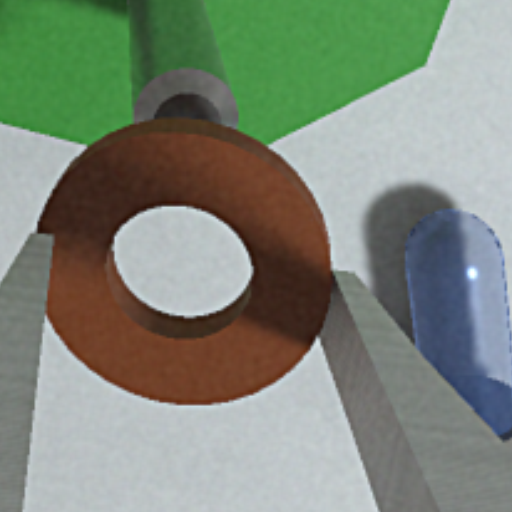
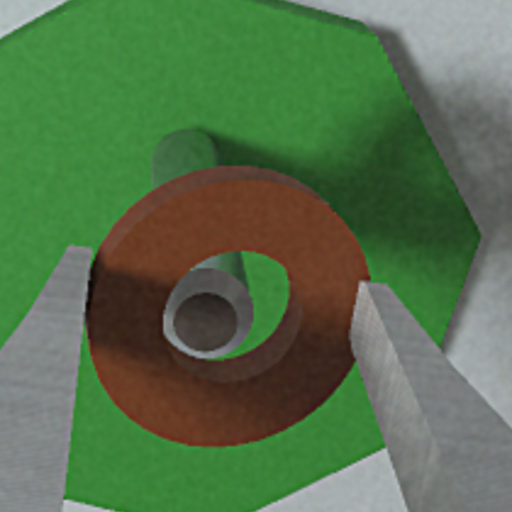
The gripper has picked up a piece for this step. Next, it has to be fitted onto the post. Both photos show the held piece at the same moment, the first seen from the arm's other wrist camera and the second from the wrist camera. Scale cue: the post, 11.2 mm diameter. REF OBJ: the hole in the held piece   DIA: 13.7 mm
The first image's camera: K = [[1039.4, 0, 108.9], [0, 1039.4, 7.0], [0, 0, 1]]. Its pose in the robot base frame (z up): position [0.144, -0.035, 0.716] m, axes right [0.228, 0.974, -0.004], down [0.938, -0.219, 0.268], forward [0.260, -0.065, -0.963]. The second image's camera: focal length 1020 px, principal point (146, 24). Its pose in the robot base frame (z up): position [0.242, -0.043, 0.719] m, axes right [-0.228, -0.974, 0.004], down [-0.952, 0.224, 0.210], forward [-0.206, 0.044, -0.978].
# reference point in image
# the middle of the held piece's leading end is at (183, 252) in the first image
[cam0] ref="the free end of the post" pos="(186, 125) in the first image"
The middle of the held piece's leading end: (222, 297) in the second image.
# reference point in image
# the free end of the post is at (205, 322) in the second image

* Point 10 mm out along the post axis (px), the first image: (194, 165)
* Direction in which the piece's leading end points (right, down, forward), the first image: [0.18, -0.25, 0.95]
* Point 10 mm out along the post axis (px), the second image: (211, 371)
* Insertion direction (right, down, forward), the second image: [0.00, -0.21, 0.98]
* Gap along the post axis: 11 mm
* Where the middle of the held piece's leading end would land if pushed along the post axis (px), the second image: (215, 249)
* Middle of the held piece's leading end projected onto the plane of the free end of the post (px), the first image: (176, 201)
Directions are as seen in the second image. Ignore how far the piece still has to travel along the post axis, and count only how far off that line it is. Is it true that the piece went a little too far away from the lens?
No
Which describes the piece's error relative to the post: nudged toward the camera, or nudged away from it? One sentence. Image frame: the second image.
It's nudged toward the camera.
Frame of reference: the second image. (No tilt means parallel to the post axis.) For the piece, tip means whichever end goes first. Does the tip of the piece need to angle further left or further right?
Further right
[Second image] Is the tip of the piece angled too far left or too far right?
Too far left
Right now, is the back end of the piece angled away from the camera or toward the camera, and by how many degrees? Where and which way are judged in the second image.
Away from the camera, 2.3 degrees
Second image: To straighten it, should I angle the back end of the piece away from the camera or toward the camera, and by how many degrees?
Toward the camera, 2.3 degrees
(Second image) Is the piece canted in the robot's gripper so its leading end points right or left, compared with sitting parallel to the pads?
Left
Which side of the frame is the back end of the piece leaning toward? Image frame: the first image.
Left
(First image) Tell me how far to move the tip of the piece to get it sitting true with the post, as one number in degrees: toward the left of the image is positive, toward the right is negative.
9.7°
